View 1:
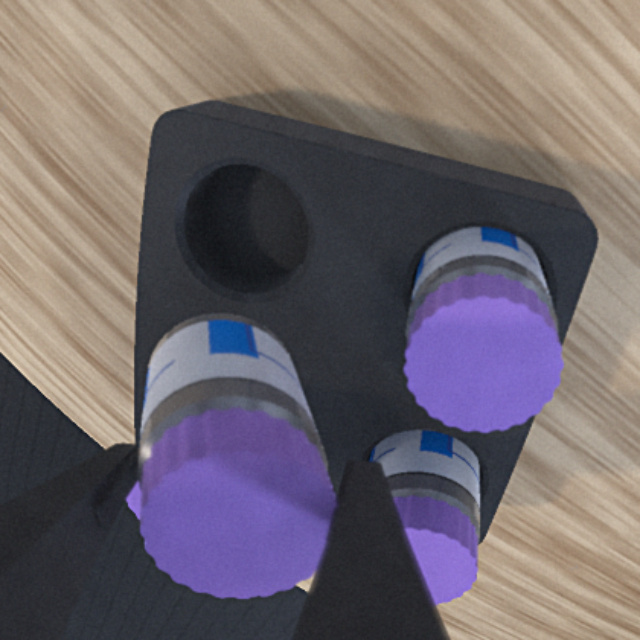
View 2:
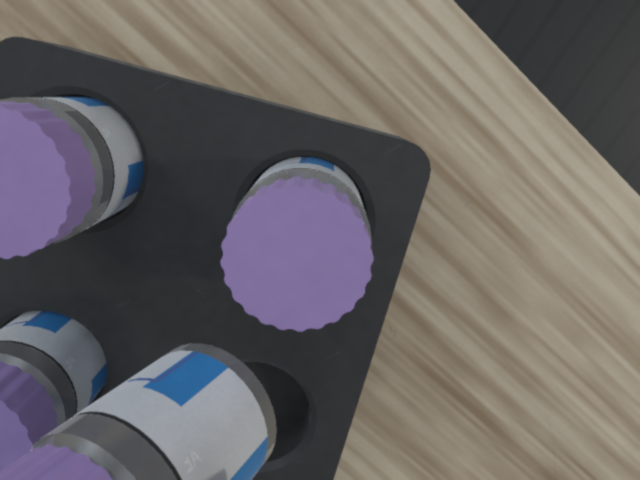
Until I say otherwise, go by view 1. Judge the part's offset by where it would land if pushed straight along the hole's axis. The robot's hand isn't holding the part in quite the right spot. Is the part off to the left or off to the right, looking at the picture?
It's off to the right.
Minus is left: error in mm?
3.0 mm
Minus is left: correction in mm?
-3.0 mm
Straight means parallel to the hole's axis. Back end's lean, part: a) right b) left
a
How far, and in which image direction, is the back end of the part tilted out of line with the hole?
24° to the right
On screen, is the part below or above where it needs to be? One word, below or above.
below
